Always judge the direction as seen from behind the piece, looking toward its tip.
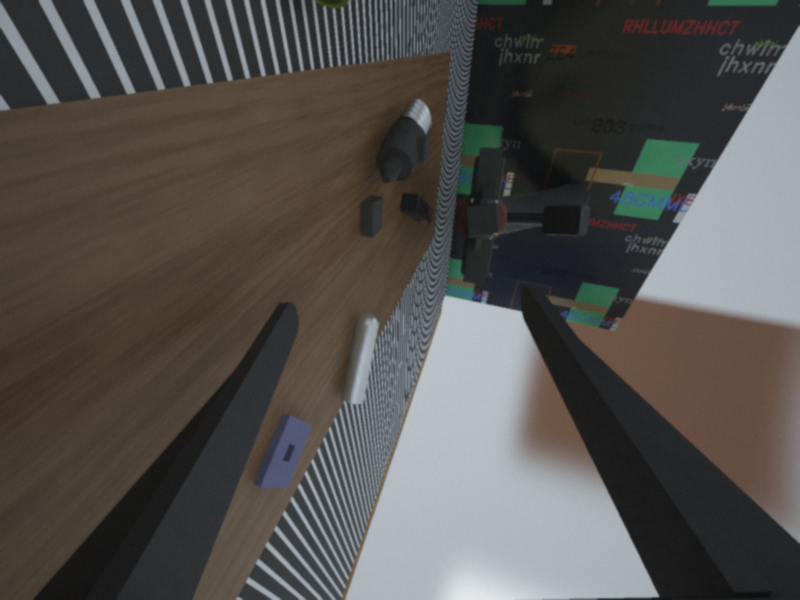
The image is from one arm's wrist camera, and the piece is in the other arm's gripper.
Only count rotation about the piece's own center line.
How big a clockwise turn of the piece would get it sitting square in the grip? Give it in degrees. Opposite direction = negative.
-12
